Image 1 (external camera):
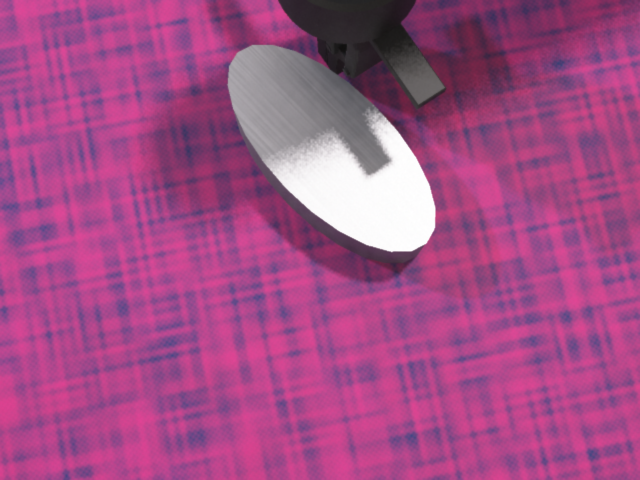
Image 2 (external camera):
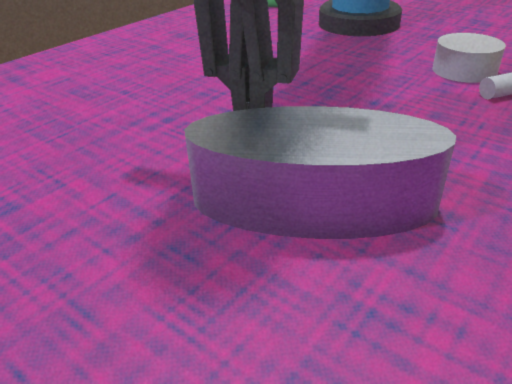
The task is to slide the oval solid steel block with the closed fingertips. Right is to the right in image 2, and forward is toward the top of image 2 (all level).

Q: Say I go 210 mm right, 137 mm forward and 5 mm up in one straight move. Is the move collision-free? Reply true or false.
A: false
